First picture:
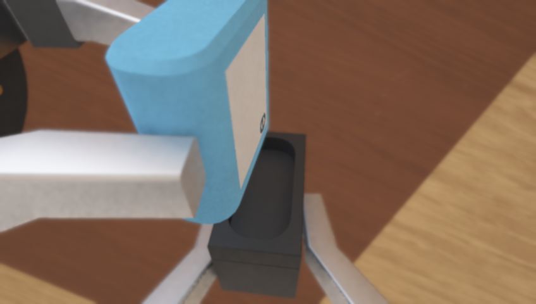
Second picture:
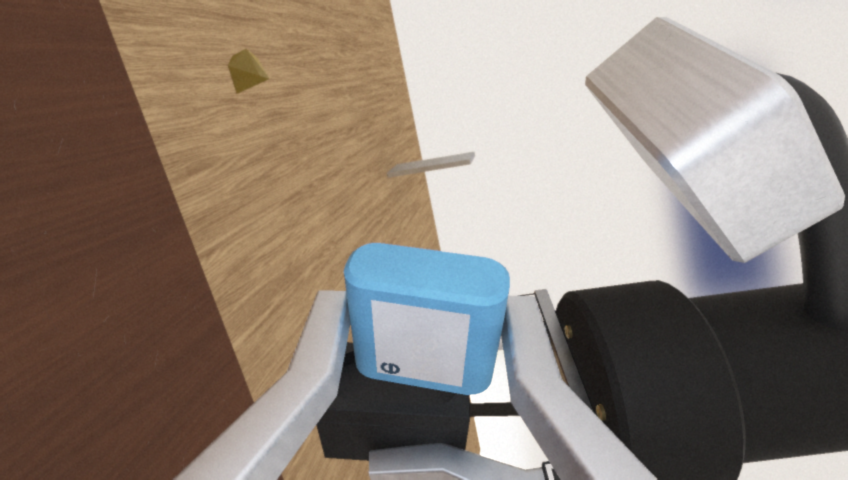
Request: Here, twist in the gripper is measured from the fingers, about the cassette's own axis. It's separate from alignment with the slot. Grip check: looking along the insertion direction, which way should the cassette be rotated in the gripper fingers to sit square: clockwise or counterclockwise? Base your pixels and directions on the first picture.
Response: Counterclockwise

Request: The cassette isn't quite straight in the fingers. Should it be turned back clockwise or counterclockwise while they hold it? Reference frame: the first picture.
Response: It should be turned back counterclockwise, 9 degrees.

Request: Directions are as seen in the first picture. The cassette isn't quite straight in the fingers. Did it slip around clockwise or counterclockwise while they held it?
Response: It slipped around clockwise, 9 degrees.

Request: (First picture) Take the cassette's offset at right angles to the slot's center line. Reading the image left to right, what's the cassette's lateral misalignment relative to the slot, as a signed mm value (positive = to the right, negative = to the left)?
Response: -11.2 mm

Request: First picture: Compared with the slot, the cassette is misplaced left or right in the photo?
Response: Left

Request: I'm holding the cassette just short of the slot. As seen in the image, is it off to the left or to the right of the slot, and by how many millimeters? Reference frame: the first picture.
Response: To the left, 11.2 mm

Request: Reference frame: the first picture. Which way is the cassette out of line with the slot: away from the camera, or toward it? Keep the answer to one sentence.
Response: It is out of line toward the camera.

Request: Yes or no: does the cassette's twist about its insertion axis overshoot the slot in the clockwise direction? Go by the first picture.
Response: Yes

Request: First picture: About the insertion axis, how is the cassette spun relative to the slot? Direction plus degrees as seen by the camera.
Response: CW 7°
